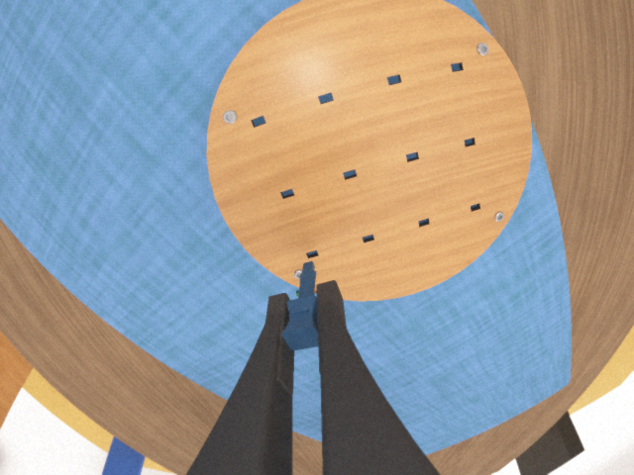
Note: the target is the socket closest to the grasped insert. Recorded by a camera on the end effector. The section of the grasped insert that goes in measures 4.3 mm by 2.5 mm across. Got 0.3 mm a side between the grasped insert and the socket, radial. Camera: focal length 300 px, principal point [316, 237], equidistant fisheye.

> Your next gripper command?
Swing the grasped insert's rear end 2.8 degrees right, pivoting on its tip. Shift the grasped insert 1.3 mm right. Then guide it straight in.

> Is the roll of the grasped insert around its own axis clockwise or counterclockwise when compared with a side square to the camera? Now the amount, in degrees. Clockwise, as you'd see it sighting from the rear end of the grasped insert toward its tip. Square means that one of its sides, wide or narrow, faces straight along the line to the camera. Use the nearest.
Unclear from this view: probably between 5.0 degrees counterclockwise and 34.0 degrees counterclockwise. I'd look again from closer, or from another side.

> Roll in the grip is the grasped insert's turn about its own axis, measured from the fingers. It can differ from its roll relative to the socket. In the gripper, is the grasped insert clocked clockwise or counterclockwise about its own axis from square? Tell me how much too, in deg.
Can't tell exactly from this view: probably between 5.0 degrees clockwise and 24.0 degrees counterclockwise. I'd look again from closer, or from another side.

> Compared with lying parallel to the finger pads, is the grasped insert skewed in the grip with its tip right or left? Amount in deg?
2.1 degrees right

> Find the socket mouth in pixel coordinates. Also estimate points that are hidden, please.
[312, 254]

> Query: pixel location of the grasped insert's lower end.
[309, 263]

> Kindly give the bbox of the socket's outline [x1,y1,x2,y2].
[305, 250, 318, 258]

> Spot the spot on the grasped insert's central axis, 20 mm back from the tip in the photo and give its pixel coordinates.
[306, 294]

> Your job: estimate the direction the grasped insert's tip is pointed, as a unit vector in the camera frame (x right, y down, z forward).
[0.03, -0.50, 0.86]

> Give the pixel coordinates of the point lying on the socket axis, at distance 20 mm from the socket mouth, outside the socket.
[312, 284]

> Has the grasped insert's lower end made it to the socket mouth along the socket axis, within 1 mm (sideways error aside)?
no

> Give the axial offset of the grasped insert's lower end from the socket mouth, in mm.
5.7

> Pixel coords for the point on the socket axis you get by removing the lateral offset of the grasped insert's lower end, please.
[312, 262]

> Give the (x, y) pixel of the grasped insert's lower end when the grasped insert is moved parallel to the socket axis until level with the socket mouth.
[309, 255]
